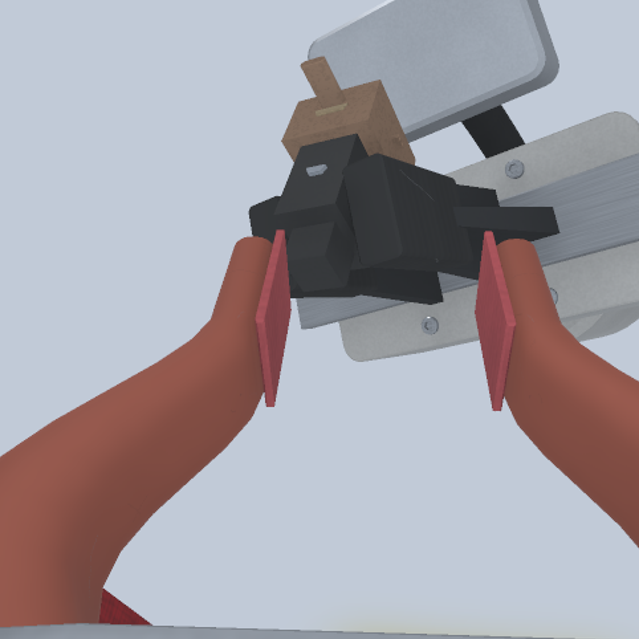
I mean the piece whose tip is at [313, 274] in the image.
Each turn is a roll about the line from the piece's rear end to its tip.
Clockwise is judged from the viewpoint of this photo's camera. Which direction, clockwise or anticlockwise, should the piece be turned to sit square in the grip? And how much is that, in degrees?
anticlockwise, 11.5°
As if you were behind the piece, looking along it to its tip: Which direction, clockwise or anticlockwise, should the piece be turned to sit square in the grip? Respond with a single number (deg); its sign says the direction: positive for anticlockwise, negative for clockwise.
-11.5
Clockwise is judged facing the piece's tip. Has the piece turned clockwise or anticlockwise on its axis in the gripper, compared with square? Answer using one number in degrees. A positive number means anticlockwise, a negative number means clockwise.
-11.5
